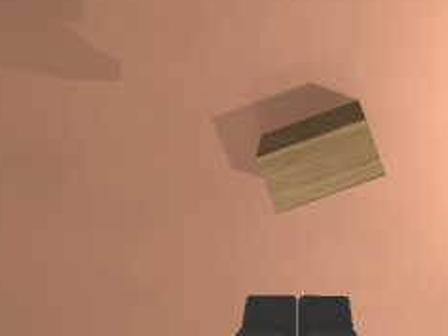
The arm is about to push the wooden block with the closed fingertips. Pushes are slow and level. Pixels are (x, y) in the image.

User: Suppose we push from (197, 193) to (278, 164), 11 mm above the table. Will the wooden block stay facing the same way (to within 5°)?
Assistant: Yes.
